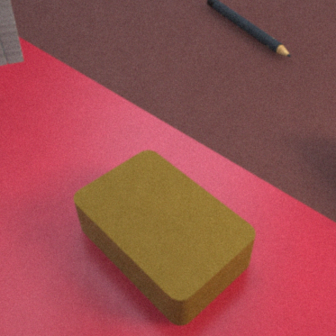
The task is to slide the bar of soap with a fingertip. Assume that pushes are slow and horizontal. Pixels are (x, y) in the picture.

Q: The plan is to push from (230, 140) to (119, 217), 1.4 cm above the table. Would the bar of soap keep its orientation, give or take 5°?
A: No
